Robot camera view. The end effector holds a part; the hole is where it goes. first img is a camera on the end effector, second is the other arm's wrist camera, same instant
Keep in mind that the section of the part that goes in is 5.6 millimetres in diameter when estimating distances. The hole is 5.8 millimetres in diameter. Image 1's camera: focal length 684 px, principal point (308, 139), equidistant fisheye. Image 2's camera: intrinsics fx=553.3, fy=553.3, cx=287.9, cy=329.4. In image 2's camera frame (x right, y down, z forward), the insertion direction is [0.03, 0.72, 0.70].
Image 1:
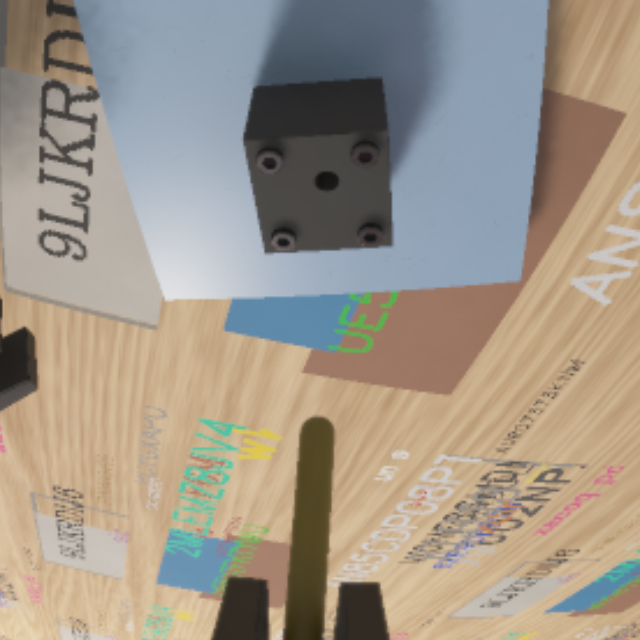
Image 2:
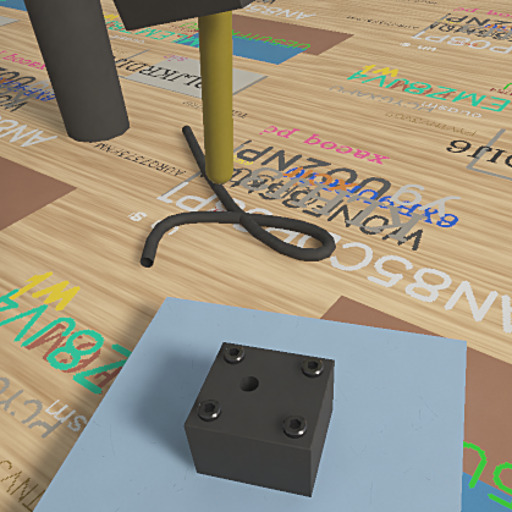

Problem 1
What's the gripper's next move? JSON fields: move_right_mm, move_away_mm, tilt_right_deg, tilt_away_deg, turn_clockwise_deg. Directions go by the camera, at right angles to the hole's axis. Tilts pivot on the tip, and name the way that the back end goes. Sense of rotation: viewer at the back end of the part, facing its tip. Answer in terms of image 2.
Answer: {"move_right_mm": 0.7, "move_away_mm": 0.1, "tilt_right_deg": -5, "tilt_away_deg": 5, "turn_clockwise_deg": 0}
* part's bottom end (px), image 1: (318, 417)
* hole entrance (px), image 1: (326, 181)
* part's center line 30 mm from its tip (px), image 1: (306, 598)
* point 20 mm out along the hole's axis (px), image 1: (325, 239)
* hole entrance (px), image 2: (248, 383)
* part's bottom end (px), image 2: (219, 181)
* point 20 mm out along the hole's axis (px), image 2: (242, 333)
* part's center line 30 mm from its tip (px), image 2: (215, 23)
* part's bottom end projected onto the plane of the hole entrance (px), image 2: (246, 384)
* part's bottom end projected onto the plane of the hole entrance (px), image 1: (325, 179)
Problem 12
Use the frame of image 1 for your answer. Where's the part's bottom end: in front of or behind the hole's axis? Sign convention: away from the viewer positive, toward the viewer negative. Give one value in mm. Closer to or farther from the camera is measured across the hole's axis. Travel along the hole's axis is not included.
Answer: -1
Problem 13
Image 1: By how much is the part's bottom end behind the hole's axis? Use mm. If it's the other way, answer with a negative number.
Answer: -1
